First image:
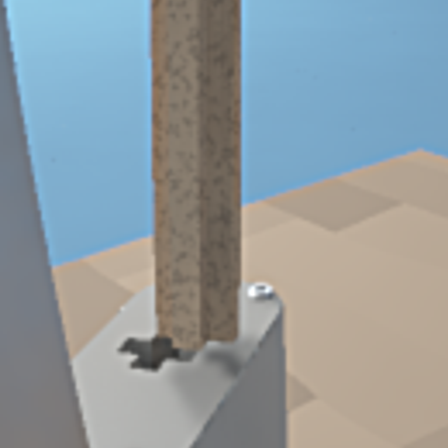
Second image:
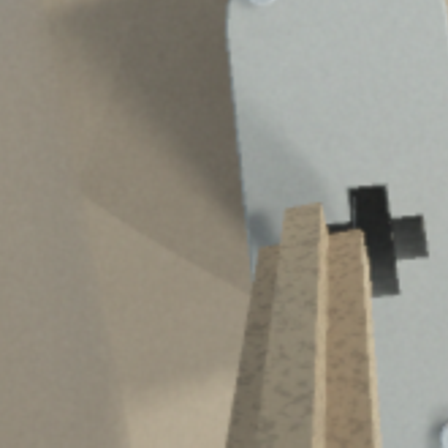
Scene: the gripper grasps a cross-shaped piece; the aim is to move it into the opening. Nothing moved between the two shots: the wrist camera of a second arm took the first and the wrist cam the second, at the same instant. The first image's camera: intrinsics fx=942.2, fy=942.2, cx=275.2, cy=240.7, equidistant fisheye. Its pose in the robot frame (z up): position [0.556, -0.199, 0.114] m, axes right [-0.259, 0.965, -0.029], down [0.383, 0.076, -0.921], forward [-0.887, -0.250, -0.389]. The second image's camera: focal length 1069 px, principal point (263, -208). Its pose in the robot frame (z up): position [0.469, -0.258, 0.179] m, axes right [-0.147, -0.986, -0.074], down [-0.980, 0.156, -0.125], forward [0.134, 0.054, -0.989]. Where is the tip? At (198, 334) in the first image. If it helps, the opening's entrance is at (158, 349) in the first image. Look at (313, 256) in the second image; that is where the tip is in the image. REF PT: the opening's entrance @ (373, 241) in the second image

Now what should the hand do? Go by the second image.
Tilt the cross-shaped piece's tail end 7° nearer to the camera, pivoting on its tip. Turn it 5° clockwise, as seen from its tail end. Move the cross-shaped piece 7.3 mm to the right and 1.0 mm nearer to the camera. Then push it straight in.
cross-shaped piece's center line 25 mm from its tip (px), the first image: (196, 182)
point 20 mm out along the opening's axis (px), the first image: (148, 238)
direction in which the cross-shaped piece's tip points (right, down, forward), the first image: [-0.01, 0.96, 0.29]
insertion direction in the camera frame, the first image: [0.03, 0.92, 0.39]
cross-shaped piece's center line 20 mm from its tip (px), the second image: (309, 339)
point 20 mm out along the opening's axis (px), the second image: (378, 295)
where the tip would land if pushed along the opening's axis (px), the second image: (314, 247)
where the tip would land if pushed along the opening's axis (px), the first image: (200, 355)

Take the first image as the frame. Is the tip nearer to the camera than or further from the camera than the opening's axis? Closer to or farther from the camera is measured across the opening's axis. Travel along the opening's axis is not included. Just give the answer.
nearer

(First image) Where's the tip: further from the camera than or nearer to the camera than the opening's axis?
nearer
